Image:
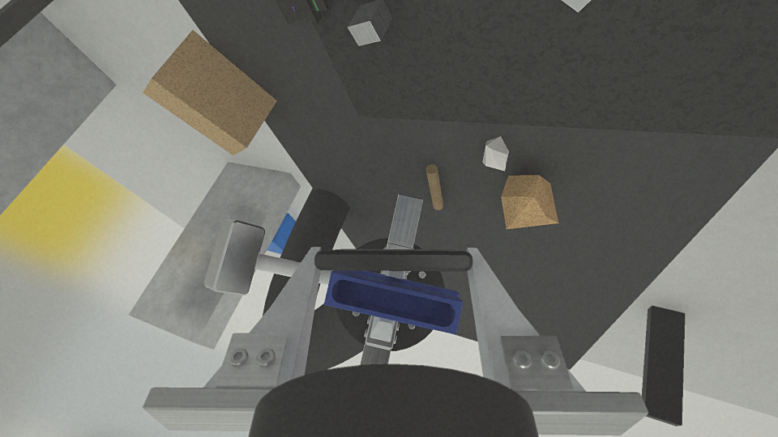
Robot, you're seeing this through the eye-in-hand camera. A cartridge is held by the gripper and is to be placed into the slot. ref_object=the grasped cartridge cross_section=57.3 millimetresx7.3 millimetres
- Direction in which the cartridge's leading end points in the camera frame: [0.05, 0.07, 1.00]
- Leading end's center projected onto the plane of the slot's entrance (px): [396, 256]
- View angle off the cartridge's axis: 2°

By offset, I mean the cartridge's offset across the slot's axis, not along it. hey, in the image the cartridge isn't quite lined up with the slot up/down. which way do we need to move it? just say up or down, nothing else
down

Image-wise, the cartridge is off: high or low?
High

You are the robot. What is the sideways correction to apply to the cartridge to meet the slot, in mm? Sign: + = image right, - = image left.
-1.5 mm

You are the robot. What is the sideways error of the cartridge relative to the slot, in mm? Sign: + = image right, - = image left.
+1.5 mm

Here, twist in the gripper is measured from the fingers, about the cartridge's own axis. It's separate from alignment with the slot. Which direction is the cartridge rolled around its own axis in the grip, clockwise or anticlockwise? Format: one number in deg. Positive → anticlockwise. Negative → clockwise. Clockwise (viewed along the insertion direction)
0

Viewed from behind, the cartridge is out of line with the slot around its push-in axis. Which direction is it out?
Counterclockwise

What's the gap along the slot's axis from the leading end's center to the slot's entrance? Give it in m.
Can't tell exactly when looking along the axis: roughly 0.0000 to 0.0150 m. A side view would settle it.
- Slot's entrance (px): [393, 303]

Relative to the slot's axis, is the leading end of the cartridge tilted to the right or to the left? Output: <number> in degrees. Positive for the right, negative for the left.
2

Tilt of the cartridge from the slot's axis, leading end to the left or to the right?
Right
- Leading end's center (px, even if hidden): [396, 256]
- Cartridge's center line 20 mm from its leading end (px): [395, 258]
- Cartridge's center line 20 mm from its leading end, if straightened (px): [396, 258]
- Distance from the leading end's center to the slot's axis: 0.0231 m
